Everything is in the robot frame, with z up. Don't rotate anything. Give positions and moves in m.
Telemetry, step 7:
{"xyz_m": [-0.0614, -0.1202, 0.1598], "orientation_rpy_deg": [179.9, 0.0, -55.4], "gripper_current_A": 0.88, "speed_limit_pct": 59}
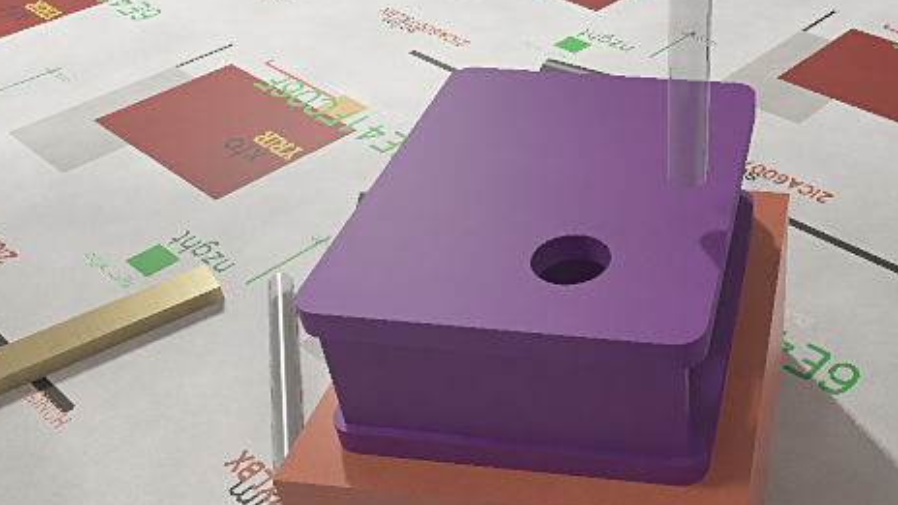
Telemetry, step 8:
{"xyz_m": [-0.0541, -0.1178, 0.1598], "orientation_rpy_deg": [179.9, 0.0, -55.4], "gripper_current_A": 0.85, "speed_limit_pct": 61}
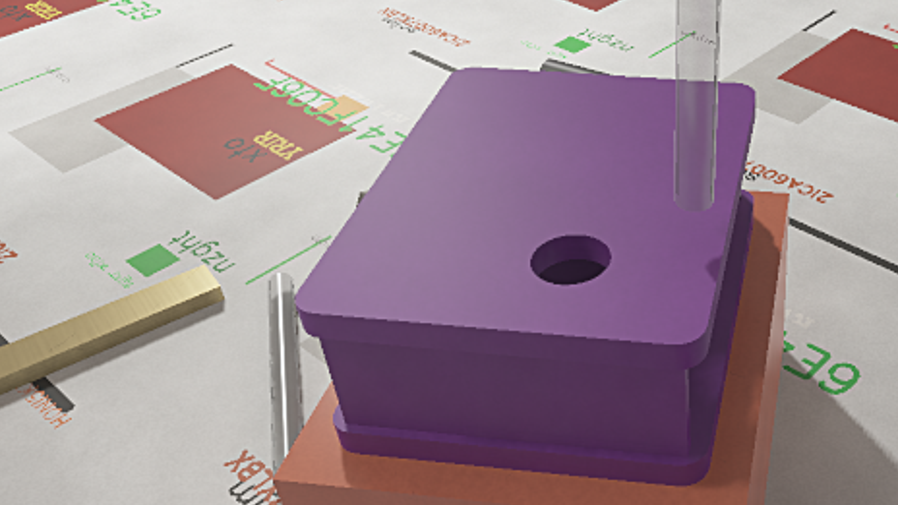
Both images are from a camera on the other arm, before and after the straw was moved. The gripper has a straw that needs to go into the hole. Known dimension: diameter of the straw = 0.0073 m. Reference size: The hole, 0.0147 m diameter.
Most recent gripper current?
0.85 A

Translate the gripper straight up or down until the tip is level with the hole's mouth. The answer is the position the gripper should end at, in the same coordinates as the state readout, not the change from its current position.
[-0.0541, -0.1178, 0.1527]

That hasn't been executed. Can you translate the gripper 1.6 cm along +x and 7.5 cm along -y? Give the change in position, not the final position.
[0.0160, -0.0750, 0.0000]

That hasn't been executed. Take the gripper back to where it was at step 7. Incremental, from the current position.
[-0.0073, -0.0024, 0.0000]
